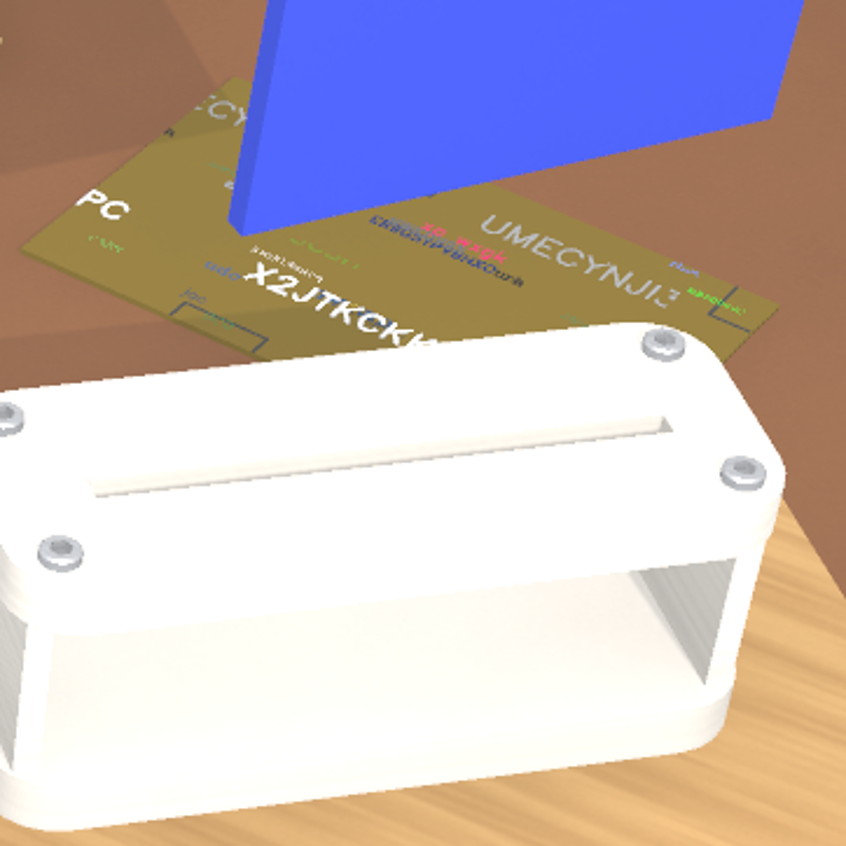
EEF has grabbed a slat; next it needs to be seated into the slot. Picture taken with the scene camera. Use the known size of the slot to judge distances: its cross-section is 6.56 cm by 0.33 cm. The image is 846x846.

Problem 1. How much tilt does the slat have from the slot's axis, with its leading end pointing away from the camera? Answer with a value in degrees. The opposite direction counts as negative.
-1
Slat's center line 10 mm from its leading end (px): (524, 88)
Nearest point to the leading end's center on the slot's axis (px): (429, 194)
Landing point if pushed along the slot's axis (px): (456, 427)
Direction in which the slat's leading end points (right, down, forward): [-0.06, 0.73, 0.68]
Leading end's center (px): (505, 170)

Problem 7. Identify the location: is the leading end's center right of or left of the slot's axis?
Right
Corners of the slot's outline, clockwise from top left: (89, 477), (664, 411), (675, 429), (97, 496)

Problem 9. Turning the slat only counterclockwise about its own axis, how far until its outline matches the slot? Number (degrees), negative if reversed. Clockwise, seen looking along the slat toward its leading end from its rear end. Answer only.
-13

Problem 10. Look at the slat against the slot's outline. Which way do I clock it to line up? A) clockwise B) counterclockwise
A
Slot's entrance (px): (384, 453)

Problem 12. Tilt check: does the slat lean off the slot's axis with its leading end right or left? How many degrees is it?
Left, 2 deg

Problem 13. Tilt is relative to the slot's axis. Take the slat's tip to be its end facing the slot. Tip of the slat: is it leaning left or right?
Left.

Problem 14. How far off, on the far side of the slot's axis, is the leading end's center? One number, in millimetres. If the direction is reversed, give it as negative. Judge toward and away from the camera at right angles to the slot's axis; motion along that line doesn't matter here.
+6.5

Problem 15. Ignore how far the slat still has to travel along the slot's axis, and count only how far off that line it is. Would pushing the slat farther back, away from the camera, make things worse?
Yes
